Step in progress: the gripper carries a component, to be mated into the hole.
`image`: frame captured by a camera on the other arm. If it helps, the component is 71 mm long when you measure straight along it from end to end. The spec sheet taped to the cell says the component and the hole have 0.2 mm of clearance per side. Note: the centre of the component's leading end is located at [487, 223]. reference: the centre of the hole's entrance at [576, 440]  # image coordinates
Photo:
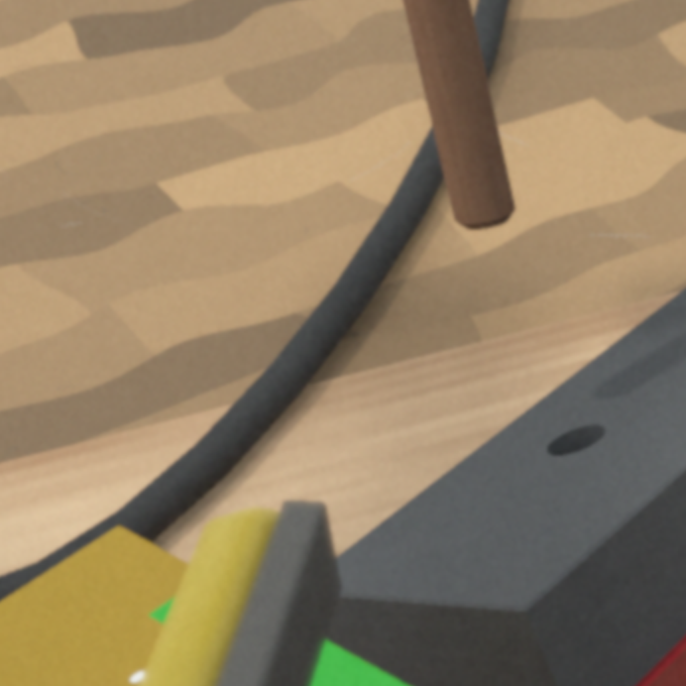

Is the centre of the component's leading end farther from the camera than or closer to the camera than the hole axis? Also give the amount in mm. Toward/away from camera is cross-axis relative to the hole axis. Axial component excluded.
Farther, 7 mm

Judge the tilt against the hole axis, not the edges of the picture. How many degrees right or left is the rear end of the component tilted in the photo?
9° right.

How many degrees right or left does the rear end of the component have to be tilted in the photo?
9° left.
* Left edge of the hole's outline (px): [546, 451]
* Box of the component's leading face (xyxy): [465, 216, 508, 229]
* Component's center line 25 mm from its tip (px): [440, 20]

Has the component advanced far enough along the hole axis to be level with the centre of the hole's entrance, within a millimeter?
No
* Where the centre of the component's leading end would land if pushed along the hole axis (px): [568, 423]
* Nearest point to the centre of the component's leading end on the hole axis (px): [493, 235]
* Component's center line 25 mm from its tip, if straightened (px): [409, 28]
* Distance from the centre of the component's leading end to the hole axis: 7 mm
